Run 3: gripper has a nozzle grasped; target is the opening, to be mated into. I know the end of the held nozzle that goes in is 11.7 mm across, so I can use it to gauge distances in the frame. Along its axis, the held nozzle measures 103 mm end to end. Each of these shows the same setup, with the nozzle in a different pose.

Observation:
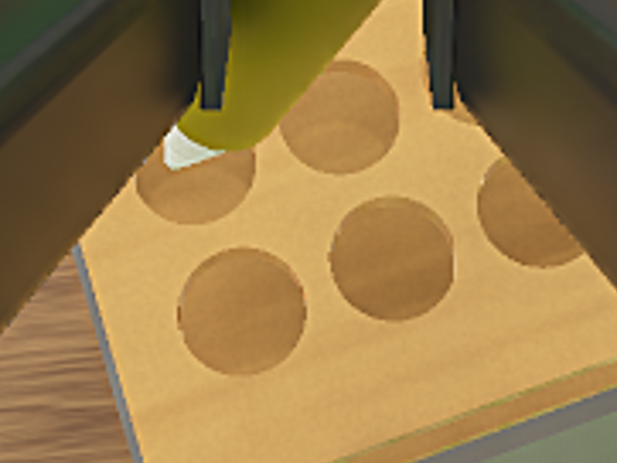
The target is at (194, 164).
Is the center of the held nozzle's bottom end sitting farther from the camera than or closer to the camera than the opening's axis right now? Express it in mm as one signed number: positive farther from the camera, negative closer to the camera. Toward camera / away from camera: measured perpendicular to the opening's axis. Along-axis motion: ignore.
-2.0
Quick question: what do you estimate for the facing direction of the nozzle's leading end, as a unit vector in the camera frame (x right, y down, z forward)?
[-0.29, 0.42, 0.86]

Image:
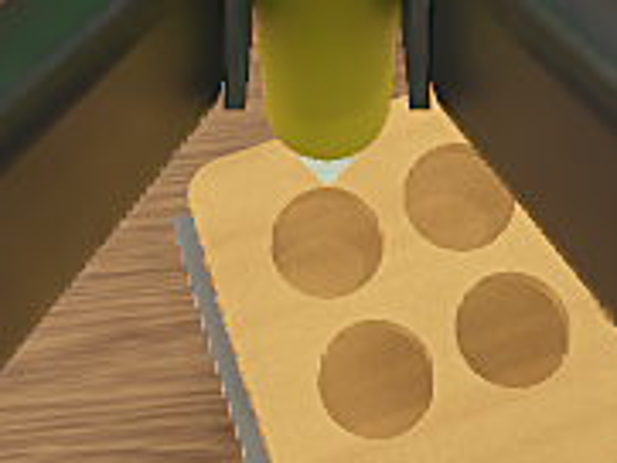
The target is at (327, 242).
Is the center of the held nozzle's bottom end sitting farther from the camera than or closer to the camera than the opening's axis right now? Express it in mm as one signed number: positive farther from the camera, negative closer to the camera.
0.0
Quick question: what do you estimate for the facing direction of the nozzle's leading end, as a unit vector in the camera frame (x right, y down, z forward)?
[0.00, 0.45, 0.89]

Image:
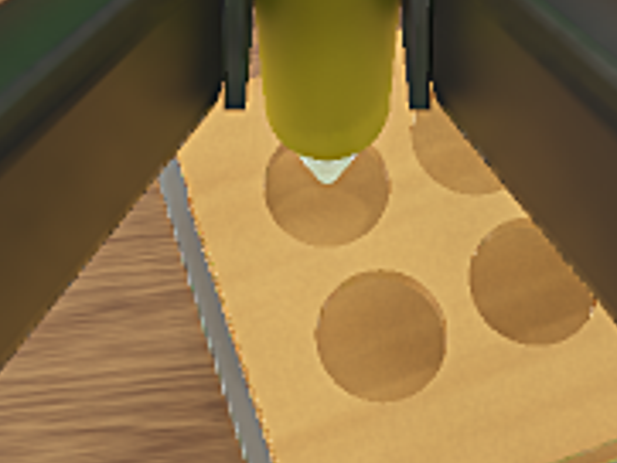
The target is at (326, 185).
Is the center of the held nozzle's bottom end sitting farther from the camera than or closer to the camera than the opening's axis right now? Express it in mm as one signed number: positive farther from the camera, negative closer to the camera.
0.0
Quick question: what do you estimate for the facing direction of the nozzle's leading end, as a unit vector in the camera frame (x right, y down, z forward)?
[0.00, 0.45, 0.89]

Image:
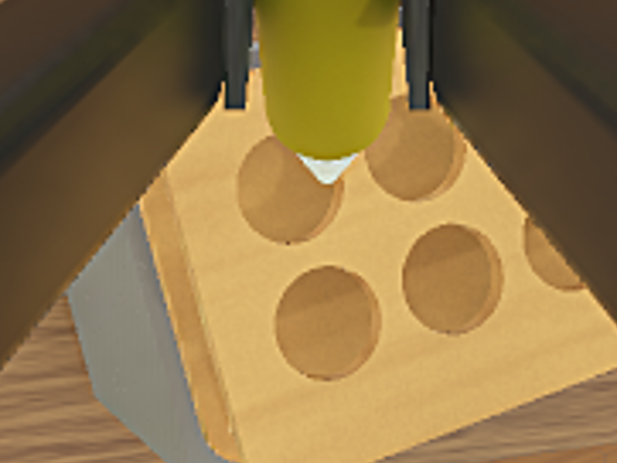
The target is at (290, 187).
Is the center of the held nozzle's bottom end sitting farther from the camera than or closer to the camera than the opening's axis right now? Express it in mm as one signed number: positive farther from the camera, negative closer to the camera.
-4.3
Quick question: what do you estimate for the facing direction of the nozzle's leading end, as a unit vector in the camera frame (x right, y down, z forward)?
[0.00, 0.45, 0.89]

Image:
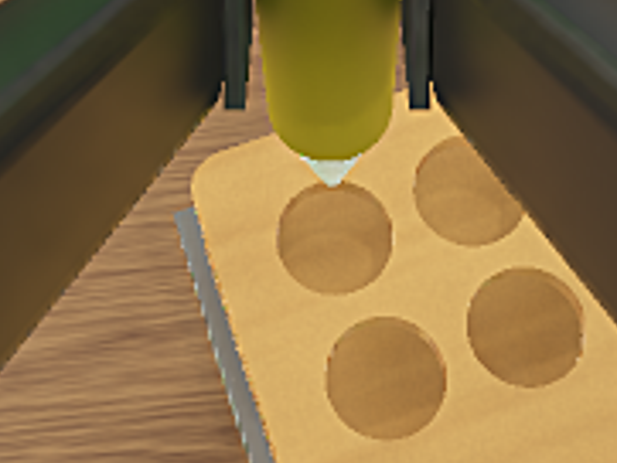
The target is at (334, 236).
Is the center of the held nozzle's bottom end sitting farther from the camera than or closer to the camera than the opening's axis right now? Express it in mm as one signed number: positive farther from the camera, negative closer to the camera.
0.9
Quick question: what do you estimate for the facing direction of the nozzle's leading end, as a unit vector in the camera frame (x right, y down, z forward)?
[0.01, 0.46, 0.89]

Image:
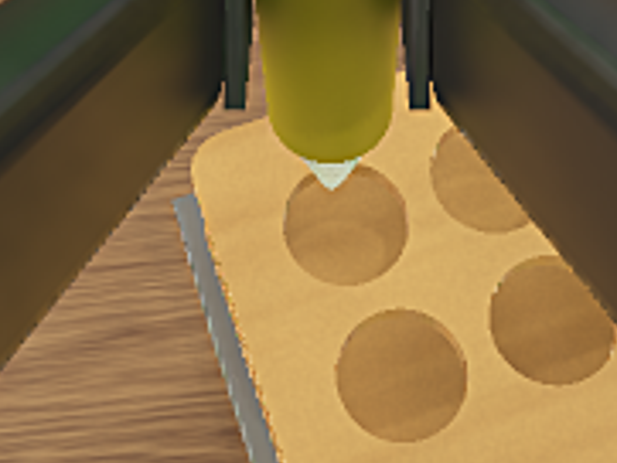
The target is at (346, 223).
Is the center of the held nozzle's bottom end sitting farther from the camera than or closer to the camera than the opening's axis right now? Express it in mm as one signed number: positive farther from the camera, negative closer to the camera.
3.4
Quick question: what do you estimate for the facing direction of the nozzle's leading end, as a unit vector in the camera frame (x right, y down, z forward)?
[0.01, 0.46, 0.89]

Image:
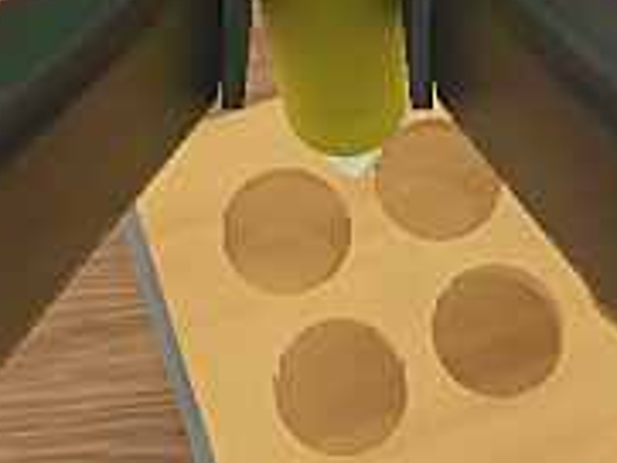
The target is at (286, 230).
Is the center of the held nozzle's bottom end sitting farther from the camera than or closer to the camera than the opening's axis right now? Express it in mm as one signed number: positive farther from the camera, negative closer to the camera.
6.7
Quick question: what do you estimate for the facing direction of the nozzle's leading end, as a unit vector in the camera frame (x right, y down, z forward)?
[0.05, 0.44, 0.90]

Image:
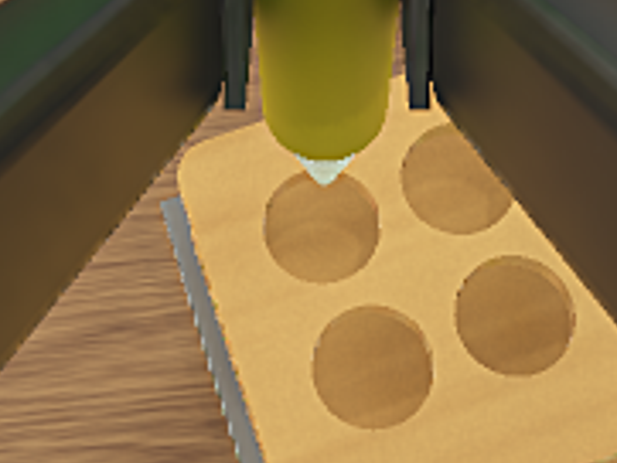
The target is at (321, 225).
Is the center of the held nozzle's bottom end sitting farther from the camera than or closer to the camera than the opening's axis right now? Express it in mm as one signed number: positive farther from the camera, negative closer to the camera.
0.2
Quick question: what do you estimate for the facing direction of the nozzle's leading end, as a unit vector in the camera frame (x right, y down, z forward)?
[-0.01, 0.46, 0.89]
